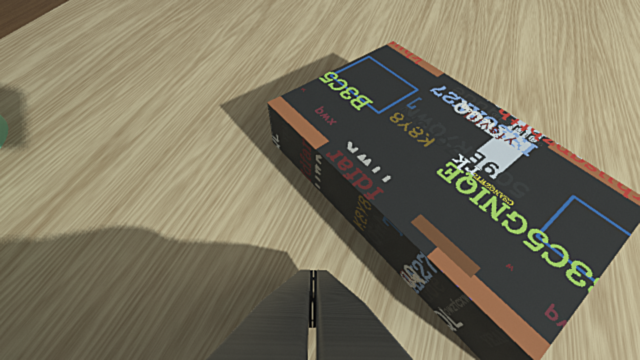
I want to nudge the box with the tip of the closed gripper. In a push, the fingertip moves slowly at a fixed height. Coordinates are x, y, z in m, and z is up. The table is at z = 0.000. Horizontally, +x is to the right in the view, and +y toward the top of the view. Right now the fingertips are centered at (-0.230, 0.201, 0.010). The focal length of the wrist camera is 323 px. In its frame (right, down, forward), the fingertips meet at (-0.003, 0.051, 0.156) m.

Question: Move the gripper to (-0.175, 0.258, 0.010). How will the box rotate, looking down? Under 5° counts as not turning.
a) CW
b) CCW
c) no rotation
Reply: c

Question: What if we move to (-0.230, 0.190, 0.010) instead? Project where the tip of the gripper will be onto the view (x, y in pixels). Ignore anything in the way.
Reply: (314, 309)

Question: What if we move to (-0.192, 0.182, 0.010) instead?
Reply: (396, 328)

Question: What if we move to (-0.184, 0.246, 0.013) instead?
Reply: (396, 204)

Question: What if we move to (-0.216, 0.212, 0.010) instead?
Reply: (340, 263)

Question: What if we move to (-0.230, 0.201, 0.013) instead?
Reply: (313, 282)

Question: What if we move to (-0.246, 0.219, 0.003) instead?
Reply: (284, 255)
